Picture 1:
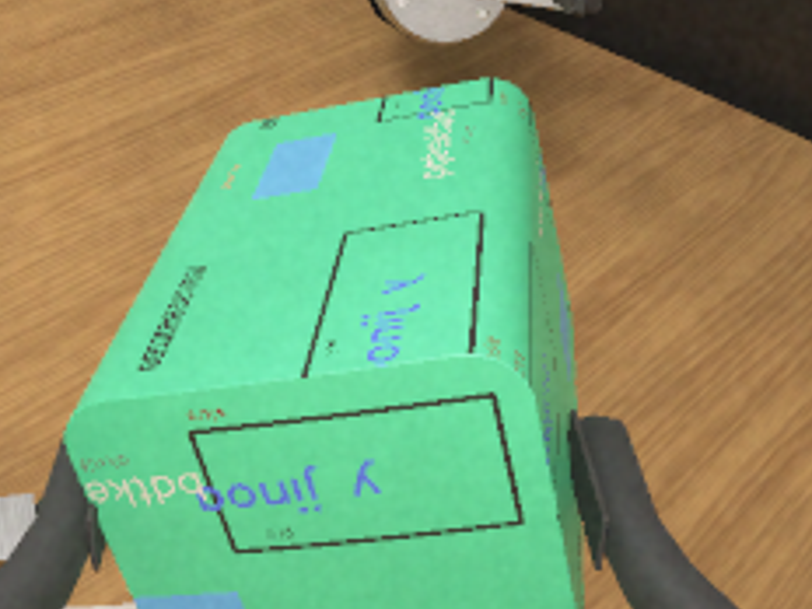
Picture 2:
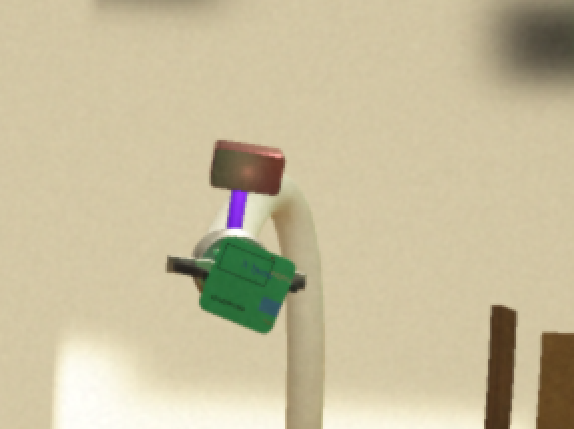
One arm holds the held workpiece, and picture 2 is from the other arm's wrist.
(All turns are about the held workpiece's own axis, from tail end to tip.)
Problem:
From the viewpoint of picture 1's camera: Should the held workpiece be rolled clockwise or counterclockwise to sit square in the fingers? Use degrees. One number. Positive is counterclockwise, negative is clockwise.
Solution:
-14
